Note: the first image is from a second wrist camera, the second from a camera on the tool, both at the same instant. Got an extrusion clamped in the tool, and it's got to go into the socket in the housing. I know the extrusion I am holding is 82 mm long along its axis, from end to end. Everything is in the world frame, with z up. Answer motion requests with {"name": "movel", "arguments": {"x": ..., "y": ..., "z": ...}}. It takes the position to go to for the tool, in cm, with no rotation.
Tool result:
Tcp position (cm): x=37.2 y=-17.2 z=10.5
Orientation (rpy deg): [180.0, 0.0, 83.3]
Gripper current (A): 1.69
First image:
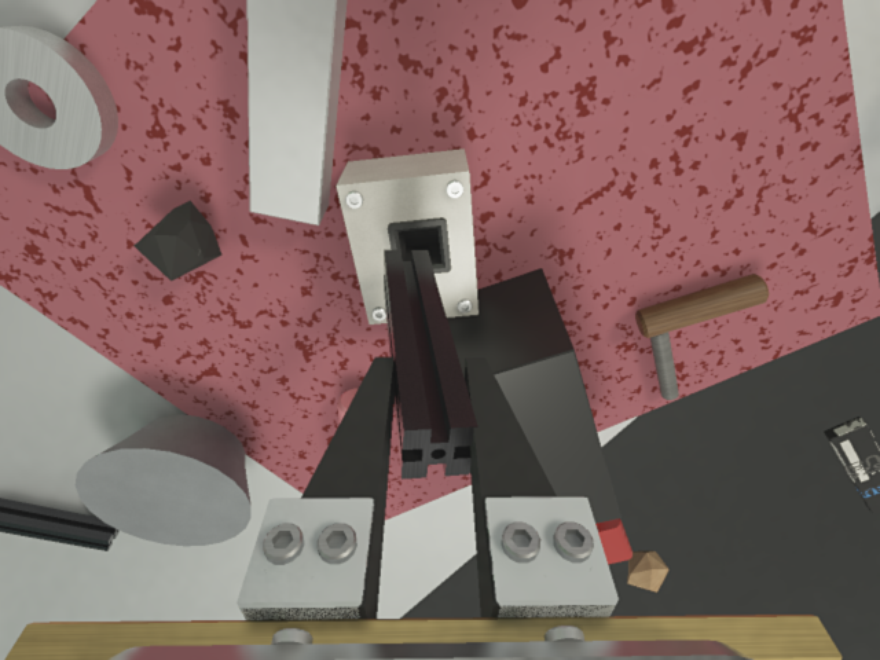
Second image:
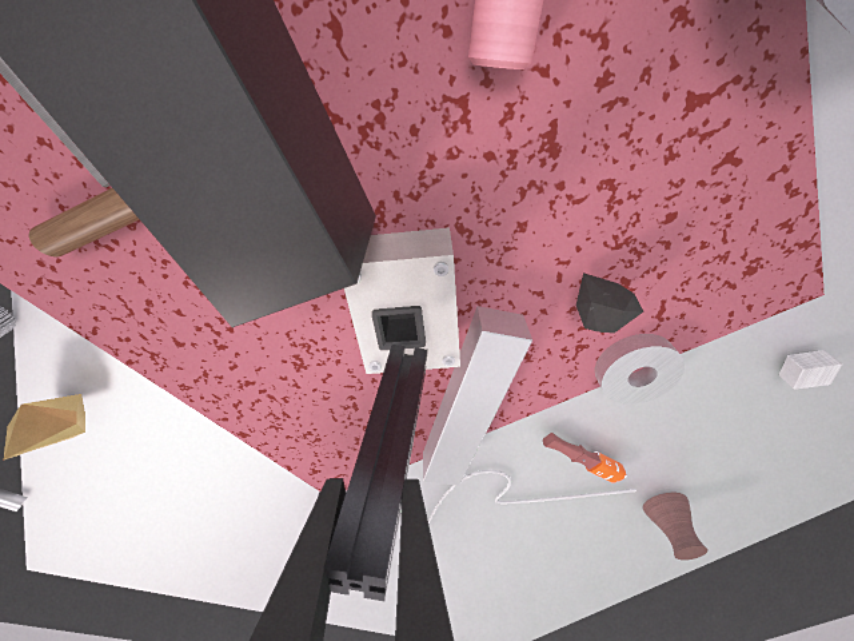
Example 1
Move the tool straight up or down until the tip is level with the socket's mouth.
{"name": "movel", "arguments": {"x": 37.2, "y": -17.2, "z": 8.6}}
